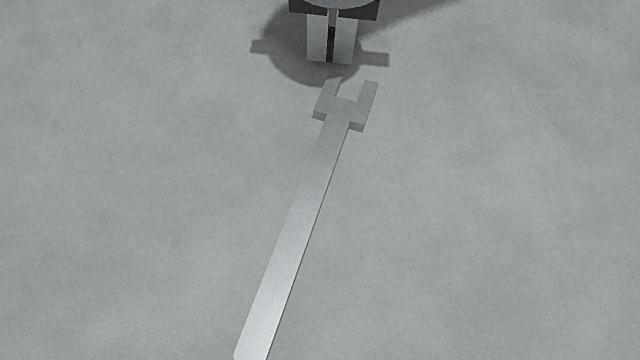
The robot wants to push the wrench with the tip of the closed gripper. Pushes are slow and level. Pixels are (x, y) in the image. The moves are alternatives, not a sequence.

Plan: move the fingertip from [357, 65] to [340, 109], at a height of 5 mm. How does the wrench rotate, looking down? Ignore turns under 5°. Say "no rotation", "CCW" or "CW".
no rotation

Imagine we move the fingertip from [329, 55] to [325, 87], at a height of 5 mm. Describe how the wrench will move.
It slides along with almost no turn.
